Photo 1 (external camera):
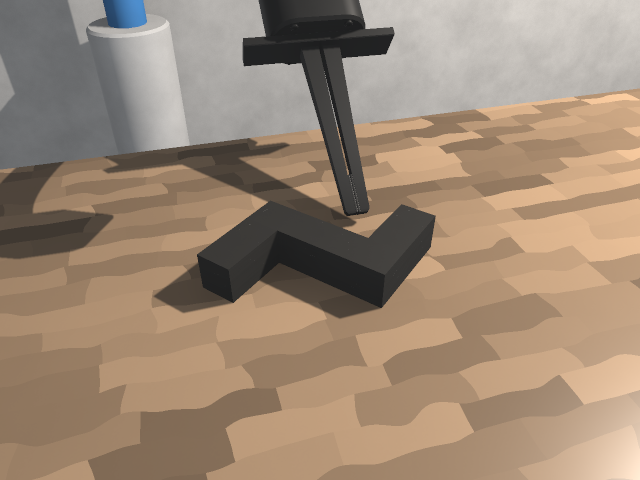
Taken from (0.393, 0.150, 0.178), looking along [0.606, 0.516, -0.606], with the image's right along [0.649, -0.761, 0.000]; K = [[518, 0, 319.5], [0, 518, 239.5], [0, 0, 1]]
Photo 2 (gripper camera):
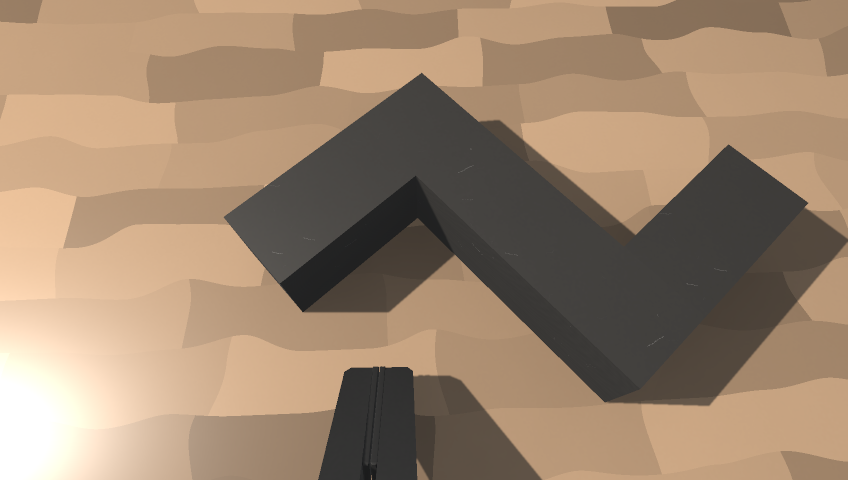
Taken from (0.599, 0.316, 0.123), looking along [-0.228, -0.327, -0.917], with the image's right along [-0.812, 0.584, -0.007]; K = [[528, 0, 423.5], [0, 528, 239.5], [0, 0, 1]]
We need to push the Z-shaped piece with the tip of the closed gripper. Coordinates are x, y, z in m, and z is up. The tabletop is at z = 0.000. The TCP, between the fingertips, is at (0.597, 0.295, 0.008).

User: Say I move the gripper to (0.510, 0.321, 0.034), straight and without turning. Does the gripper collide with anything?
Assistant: Yes

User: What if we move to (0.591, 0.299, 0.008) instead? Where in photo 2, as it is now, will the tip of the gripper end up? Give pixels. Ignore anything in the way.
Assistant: (412, 374)
